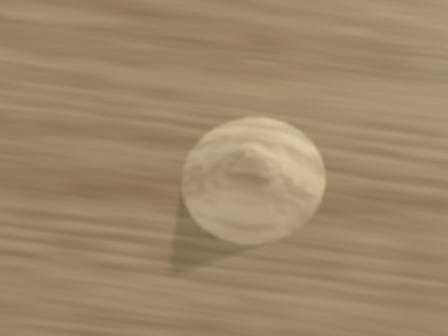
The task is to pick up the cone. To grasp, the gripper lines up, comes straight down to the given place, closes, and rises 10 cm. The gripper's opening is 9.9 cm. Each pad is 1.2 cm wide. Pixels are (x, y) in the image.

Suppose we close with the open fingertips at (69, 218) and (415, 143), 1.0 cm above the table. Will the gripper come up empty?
Yes.
